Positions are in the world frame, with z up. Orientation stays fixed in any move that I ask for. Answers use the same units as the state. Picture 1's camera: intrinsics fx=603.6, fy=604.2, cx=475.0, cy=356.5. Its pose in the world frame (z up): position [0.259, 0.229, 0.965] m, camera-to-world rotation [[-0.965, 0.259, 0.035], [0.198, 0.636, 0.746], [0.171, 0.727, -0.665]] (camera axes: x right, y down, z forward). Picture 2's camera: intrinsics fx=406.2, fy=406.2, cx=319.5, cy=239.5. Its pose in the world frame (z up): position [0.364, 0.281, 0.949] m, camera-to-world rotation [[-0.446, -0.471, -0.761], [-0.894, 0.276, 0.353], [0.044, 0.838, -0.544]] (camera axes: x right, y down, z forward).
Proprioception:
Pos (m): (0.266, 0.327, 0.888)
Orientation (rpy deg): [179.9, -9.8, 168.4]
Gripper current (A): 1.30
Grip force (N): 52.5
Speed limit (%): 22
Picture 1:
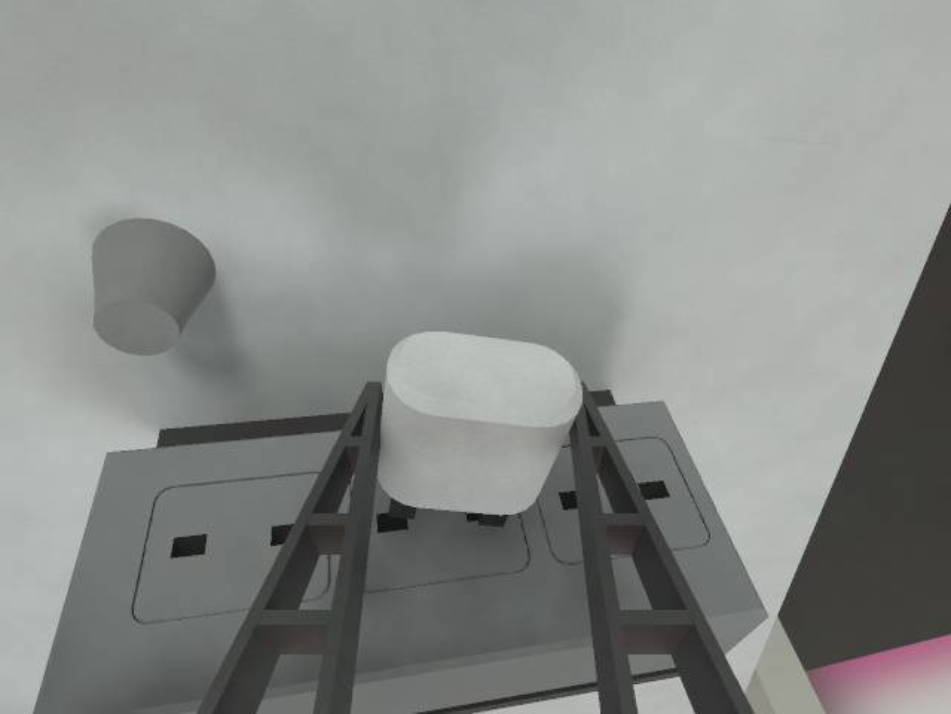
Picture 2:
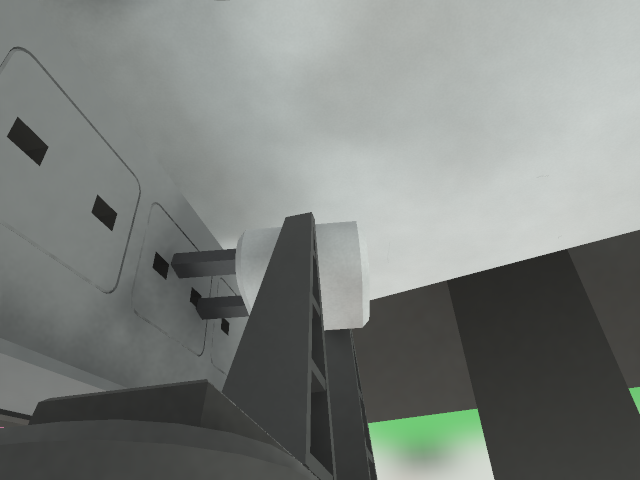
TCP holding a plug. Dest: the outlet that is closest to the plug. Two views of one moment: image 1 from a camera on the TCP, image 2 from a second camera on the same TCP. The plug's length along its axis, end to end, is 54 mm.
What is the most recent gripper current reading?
1.30 A
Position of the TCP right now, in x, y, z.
(0.266, 0.327, 0.888)
